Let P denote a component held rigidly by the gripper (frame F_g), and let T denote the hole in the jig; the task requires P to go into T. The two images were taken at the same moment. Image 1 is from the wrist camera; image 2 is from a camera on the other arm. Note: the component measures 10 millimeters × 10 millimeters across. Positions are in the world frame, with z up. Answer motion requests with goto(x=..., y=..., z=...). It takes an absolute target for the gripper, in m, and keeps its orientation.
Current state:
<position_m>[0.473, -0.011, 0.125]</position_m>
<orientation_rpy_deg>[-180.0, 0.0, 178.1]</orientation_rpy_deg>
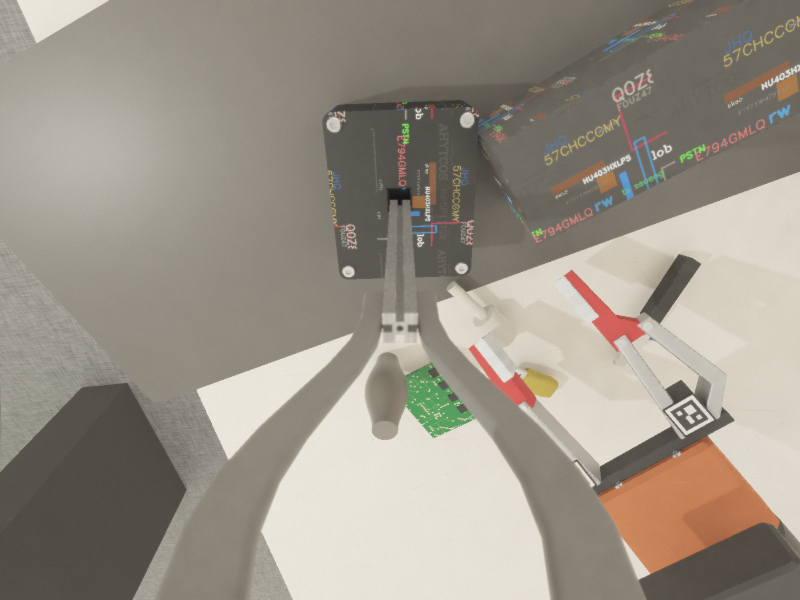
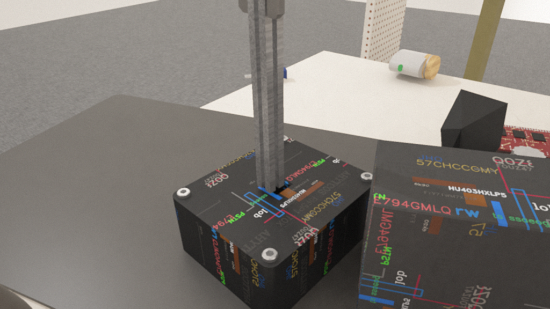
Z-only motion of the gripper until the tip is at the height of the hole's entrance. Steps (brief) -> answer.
Now at [0.473, -0.011, 0.125]
Move by [0.000, 0.000, -0.002]
x: 0.473 + 0.000 = 0.473
y: -0.011 + 0.000 = -0.011
z: 0.125 - 0.002 = 0.123
Answer: goto(x=0.473, y=-0.011, z=0.123)
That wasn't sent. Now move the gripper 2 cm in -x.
goto(x=0.453, y=-0.011, z=0.125)
